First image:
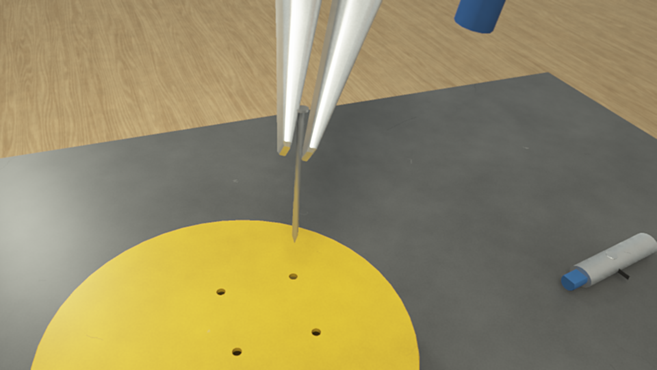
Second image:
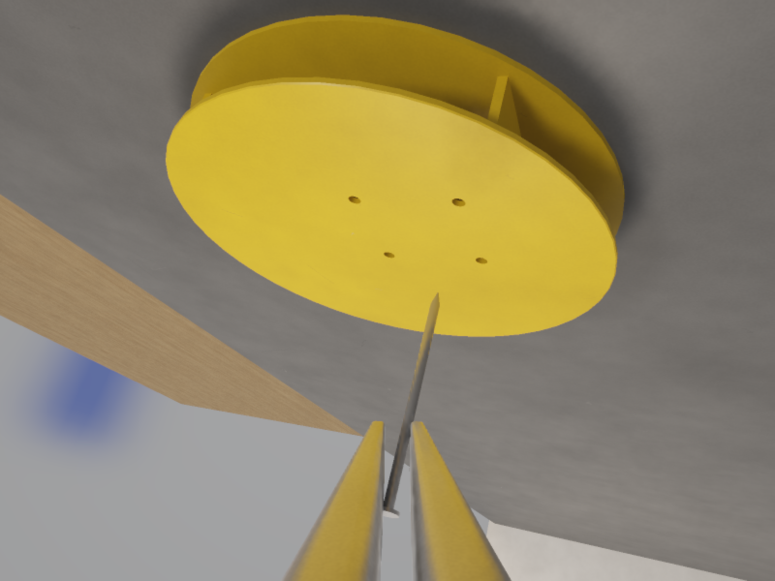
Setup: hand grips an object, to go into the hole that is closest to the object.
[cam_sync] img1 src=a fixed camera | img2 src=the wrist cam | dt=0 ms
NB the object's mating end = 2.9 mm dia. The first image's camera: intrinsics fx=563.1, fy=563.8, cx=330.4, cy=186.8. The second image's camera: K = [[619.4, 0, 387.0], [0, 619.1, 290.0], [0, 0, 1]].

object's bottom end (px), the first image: (294, 242)
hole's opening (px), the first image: (293, 276)
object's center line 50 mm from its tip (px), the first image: (299, 145)
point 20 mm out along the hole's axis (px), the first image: (294, 247)
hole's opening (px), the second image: (458, 202)
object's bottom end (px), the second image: (437, 293)
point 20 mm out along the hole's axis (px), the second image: (445, 257)
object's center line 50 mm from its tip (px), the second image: (401, 448)
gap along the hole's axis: 29 mm
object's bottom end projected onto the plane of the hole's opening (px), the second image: (457, 213)
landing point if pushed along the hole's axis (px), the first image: (293, 286)
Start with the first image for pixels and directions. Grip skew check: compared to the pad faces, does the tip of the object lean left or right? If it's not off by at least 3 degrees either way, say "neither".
right
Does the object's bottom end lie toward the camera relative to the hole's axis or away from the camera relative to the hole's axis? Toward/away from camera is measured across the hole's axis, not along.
toward
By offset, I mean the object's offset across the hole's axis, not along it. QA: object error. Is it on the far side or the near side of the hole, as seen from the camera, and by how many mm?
Near side, 7 mm
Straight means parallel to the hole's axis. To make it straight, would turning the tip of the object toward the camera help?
No
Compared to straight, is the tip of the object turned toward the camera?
Yes
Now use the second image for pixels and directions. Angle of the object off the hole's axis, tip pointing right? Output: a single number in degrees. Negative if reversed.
-1
